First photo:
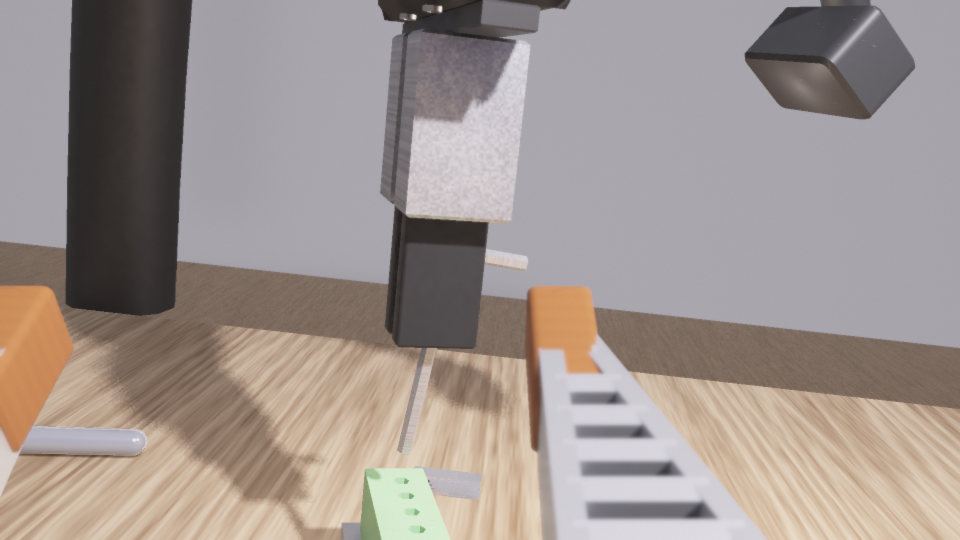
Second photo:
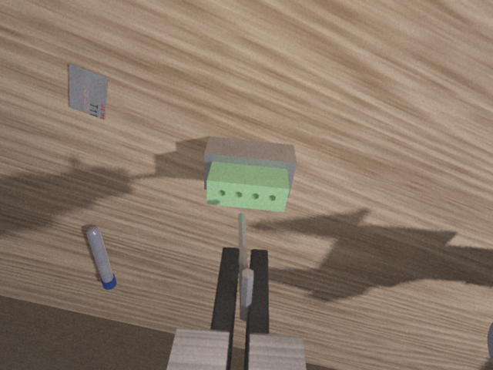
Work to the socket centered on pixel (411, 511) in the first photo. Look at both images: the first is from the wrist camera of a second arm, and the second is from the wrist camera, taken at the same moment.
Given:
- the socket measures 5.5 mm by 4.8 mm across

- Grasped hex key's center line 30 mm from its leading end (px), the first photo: (425, 362)
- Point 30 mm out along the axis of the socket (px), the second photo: (253, 230)
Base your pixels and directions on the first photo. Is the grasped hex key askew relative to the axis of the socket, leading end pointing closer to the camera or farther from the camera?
Farther
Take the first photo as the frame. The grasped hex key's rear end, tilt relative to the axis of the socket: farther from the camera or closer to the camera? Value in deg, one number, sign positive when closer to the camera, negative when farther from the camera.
3.1
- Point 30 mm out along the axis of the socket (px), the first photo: (419, 419)
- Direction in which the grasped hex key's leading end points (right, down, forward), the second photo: [-0.04, -0.52, 0.85]
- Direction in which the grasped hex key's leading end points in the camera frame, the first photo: [-0.24, 0.94, 0.24]
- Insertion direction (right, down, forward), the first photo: [-0.10, 0.98, 0.19]
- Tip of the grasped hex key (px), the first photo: (403, 451)
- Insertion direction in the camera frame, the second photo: [0.05, -0.61, 0.79]
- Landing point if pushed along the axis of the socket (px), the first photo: (399, 500)
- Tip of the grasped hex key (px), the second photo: (241, 215)
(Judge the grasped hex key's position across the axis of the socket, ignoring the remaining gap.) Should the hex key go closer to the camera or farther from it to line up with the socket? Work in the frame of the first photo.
Closer
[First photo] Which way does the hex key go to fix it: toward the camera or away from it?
Toward the camera, 7.2 mm.
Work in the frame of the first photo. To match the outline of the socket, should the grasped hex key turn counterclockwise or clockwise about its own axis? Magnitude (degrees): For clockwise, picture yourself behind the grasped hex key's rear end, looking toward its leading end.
Can't tell exactly from this view: probably between 17.0 degrees clockwise and 14.0 degrees counterclockwise. I'd look again from closer, or from another side.
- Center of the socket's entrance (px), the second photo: (255, 196)
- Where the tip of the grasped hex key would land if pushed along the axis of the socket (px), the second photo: (243, 198)
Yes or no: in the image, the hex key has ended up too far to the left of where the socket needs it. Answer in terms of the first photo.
Yes
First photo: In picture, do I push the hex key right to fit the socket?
Yes
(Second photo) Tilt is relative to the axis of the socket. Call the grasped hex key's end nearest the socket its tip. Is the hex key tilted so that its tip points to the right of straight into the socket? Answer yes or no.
no
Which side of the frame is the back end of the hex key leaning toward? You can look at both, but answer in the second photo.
Right
